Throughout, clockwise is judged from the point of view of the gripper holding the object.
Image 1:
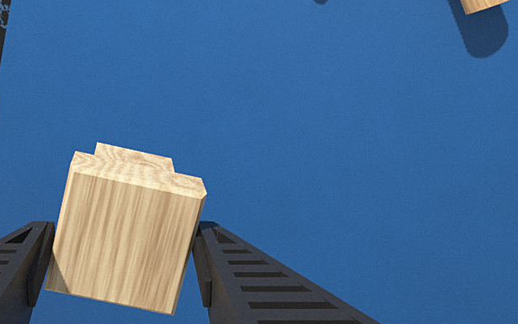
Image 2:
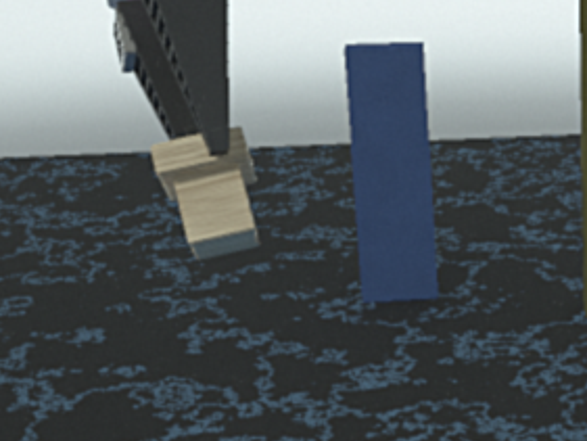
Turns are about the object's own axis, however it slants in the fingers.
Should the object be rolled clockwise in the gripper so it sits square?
no
